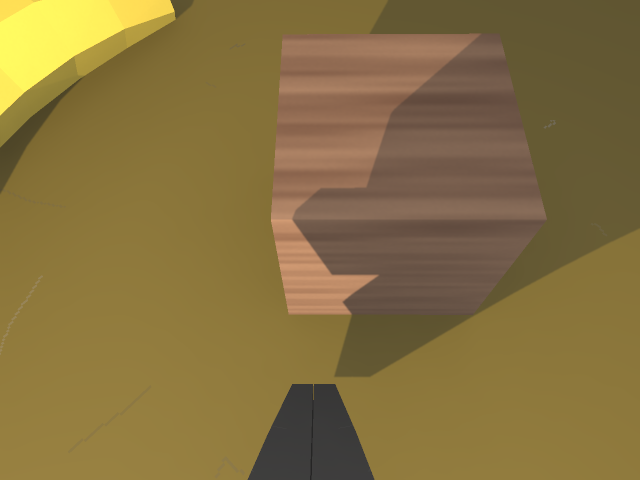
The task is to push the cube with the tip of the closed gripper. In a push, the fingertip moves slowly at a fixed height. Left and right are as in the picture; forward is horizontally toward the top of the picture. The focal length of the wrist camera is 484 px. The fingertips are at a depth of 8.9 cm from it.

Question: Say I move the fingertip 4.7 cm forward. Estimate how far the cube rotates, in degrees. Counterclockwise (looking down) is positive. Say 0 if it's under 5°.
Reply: -33

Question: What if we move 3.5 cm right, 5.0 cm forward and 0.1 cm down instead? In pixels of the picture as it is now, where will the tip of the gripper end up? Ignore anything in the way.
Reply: (464, 188)

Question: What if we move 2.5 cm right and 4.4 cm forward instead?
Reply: (427, 208)

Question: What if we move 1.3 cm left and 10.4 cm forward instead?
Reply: (269, 34)
